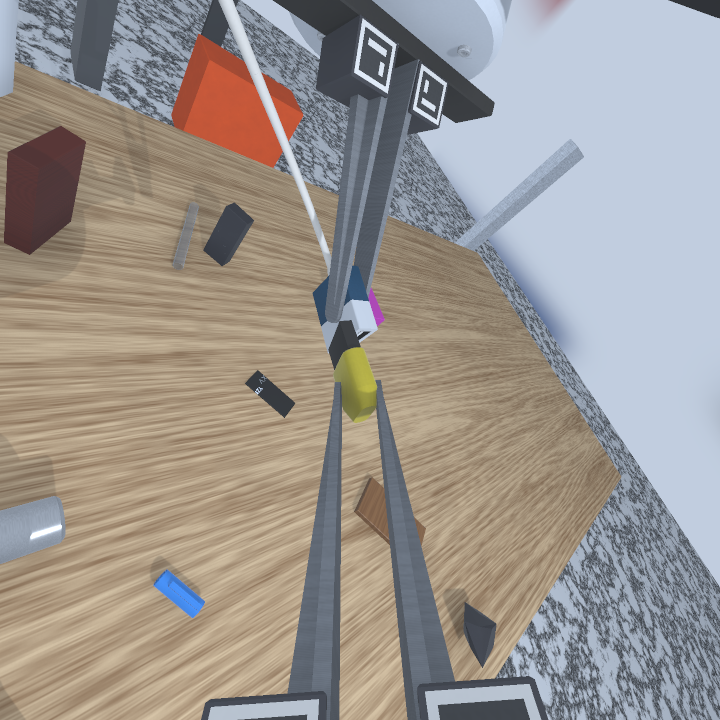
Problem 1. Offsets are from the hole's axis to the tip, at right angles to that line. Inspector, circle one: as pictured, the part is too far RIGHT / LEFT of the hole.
Left
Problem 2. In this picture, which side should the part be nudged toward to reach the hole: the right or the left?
It should be nudged toward the right.
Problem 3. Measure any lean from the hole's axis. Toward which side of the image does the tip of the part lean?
Left
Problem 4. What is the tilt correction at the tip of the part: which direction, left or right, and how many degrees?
Right, 2.4°
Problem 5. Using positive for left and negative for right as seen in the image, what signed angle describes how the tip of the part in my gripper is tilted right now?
2.4°
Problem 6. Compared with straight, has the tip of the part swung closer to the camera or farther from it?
farther
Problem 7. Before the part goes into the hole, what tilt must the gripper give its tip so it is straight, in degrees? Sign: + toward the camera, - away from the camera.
+9.1°
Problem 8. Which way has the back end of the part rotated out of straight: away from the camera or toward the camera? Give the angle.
Toward the camera, 9.1°
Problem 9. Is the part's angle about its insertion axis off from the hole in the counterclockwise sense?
Yes.
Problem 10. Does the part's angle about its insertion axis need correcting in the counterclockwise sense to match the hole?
No.
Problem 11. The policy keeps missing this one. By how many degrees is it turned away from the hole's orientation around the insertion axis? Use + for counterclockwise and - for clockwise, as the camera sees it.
17.3°
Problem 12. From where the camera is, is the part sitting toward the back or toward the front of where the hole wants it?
front
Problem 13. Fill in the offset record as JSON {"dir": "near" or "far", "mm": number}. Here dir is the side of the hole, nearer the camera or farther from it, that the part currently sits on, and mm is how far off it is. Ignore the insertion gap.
{"dir": "near", "mm": 16}
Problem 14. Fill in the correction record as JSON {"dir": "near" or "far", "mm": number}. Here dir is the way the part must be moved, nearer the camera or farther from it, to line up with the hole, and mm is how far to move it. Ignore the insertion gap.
{"dir": "far", "mm": 16}
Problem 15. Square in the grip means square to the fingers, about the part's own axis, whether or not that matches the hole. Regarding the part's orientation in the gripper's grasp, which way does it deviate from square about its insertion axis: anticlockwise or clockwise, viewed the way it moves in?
Clockwise
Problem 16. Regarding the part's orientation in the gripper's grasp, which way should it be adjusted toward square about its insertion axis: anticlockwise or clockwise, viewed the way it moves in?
Anticlockwise
